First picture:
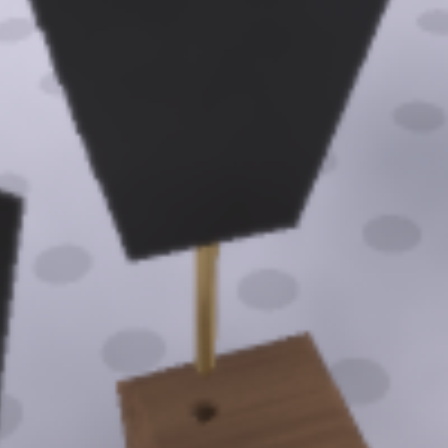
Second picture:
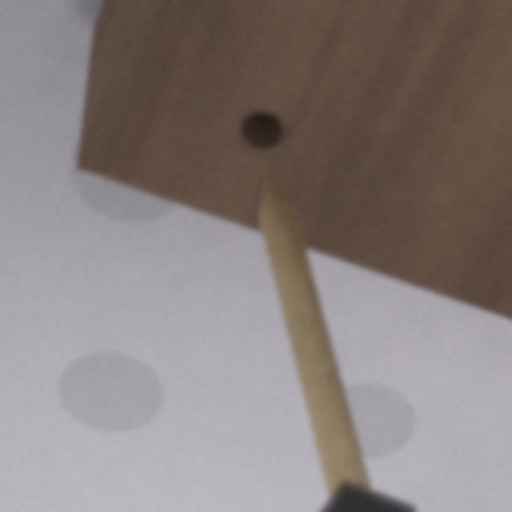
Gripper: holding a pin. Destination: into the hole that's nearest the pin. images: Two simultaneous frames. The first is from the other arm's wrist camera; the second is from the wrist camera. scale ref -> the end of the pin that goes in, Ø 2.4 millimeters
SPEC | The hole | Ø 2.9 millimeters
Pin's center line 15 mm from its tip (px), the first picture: [205, 300]
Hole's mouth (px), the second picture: [262, 135]
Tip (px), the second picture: [268, 180]
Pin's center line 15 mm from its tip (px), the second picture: [310, 341]
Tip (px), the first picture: [204, 379]
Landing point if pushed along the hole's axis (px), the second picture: [268, 131]
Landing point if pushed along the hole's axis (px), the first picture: [207, 411]
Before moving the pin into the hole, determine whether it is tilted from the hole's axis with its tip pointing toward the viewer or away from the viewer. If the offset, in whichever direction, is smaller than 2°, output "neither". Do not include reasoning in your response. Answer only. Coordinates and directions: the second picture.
Toward
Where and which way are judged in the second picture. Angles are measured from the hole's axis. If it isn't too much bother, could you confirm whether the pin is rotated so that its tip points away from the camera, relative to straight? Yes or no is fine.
No
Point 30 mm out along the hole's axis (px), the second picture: [260, 450]
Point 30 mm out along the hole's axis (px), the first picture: [186, 216]
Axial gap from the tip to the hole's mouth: 5.4 mm
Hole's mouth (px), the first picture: [203, 410]
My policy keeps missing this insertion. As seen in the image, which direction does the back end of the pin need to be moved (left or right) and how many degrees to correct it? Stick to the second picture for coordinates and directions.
Left, 9.5 degrees
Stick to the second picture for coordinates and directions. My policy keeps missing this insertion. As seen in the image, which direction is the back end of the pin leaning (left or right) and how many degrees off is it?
Right, 9.5 degrees
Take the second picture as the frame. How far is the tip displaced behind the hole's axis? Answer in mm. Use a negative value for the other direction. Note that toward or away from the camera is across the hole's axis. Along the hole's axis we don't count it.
-0.3
